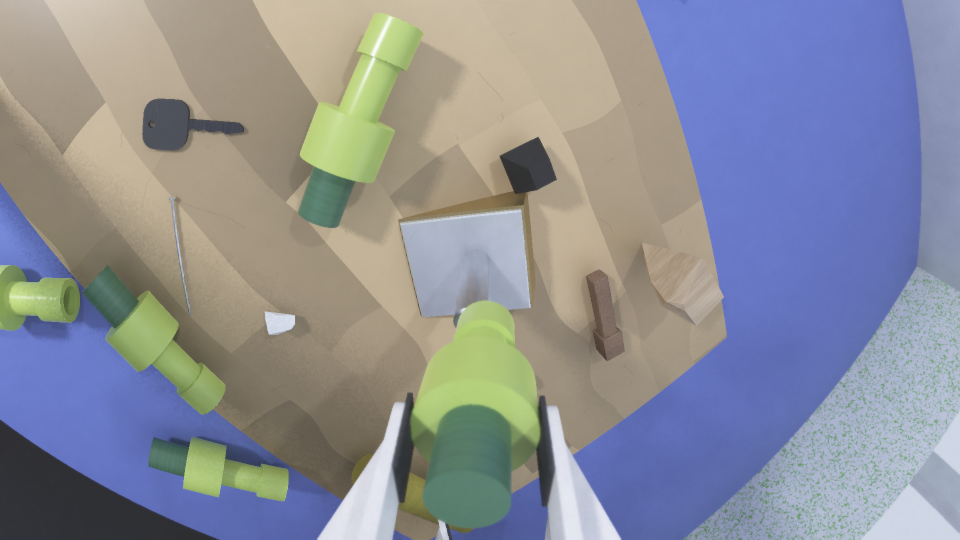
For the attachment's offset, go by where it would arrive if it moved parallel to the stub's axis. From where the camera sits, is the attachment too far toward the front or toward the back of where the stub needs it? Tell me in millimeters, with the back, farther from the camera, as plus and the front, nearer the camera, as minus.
-1 mm

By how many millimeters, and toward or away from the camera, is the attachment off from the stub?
1 mm toward the camera.

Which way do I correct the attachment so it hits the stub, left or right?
left

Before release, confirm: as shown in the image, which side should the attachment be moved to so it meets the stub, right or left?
Left

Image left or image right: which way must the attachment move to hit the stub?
Image left

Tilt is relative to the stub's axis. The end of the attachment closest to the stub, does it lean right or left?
It leans right.

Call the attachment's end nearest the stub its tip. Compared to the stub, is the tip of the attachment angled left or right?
Right.

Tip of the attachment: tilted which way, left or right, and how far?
2° to the right

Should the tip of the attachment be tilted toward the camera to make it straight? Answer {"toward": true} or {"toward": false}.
{"toward": true}
